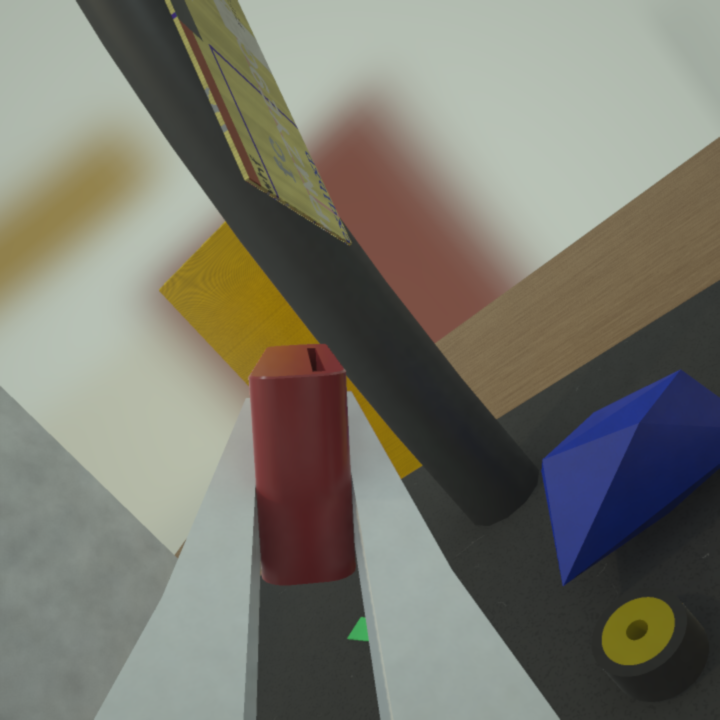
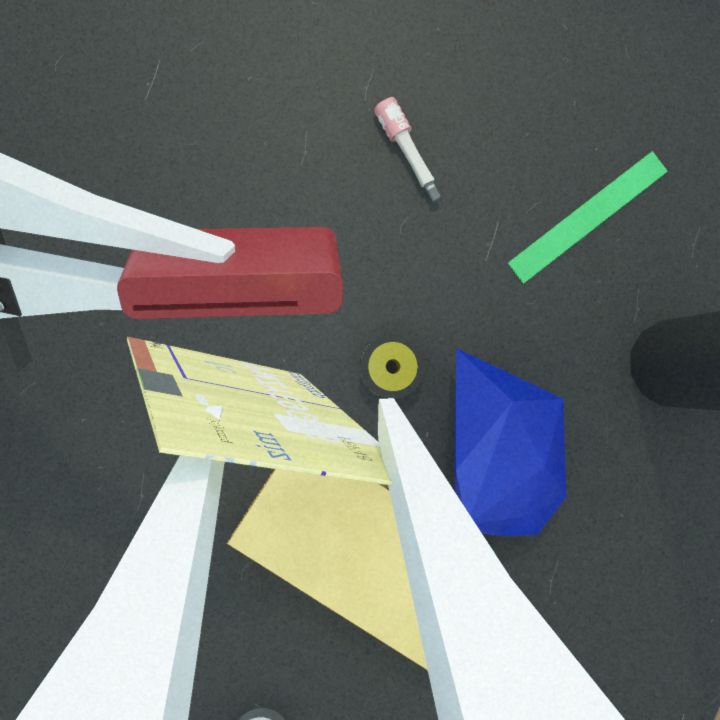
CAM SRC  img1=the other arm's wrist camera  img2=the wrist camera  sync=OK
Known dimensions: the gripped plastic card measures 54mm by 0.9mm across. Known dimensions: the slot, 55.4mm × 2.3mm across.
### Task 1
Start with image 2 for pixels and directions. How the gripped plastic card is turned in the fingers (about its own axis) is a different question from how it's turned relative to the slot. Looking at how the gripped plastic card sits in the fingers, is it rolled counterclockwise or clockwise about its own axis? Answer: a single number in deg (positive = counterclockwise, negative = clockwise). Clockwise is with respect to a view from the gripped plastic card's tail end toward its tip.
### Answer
-19
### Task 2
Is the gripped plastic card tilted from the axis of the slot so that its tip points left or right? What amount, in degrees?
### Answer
Left, 12 deg
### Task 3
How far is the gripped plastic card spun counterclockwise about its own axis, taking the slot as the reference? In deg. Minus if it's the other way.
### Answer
-22
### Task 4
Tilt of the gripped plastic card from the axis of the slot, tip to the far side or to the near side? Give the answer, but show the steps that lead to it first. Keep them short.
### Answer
Tip at (218, 357)
50 mm back along its center line: (259, 409)
If it were straight, that would be at (202, 479)
The difference has a component of 60.4 px to the near side
At about 3.07 px/mm, that's 60.4 / 3.07 = 19.7 mm
Its tail end leans asin(19.7 / 50) = 23° that way, so its tip points to the far side
Answer: Far side
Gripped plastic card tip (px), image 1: (308, 218)
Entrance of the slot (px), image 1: (314, 357)
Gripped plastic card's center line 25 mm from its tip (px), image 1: (264, 121)
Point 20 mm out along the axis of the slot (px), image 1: (309, 262)
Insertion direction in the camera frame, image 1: [0.05, 0.99, 0.10]
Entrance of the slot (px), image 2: (216, 305)
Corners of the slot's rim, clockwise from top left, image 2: (132, 305), (297, 300), (297, 306), (133, 311)
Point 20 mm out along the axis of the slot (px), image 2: (210, 338)
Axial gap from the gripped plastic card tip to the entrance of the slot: 29.6 mm
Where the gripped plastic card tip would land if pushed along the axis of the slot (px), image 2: (225, 306)
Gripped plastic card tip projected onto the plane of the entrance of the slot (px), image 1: (316, 355)
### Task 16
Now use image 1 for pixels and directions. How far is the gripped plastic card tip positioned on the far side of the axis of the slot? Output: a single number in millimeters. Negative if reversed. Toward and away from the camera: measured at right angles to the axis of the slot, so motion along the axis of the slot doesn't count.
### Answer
3.2
